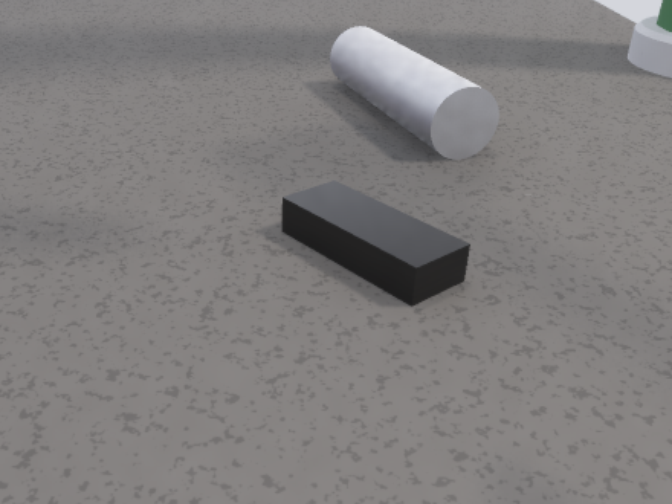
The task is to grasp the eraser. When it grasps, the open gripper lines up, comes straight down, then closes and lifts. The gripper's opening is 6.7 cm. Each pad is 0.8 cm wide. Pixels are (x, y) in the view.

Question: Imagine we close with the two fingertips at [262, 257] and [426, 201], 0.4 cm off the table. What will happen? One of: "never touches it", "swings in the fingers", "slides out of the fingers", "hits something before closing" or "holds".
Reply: holds
